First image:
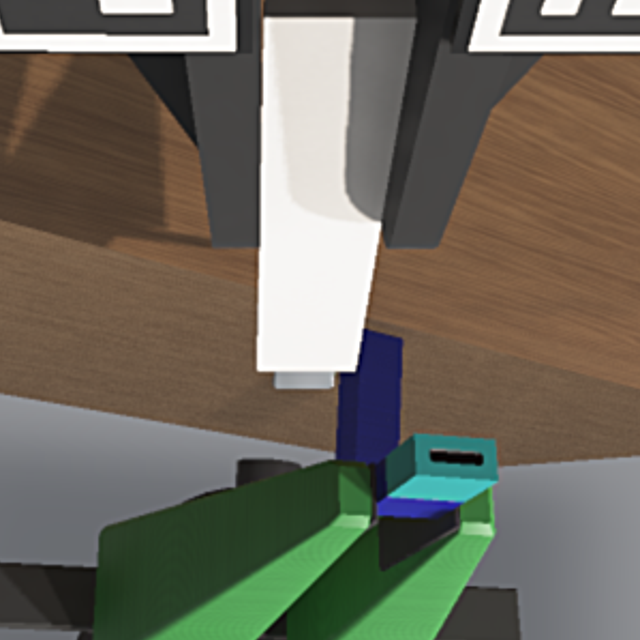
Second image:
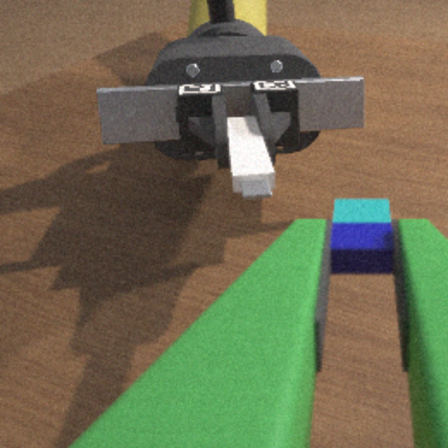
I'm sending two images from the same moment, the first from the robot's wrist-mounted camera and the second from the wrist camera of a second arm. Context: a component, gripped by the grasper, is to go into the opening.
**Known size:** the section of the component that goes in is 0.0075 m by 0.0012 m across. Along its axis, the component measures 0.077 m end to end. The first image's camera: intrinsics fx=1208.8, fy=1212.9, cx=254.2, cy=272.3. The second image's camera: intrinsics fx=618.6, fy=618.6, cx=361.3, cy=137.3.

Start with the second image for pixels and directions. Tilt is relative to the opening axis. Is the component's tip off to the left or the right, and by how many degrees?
The right, 13°
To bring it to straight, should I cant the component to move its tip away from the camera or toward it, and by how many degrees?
Tip away from the camera, 4°
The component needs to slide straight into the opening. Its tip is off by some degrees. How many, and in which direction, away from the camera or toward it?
4 degrees, toward the camera.
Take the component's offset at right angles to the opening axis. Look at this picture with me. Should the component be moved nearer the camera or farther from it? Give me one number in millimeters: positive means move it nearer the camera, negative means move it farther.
+8.9 mm
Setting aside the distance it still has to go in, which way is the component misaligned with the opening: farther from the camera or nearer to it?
Farther
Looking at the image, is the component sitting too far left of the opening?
Yes
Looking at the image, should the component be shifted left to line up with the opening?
No
